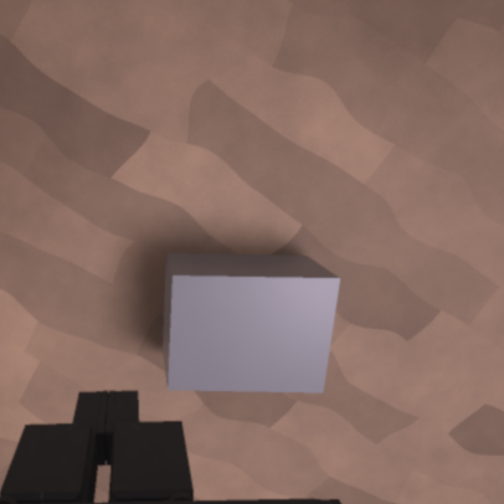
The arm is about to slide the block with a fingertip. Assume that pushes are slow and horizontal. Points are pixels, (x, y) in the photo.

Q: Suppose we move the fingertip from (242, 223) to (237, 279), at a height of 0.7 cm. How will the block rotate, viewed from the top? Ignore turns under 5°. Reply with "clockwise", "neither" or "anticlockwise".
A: neither
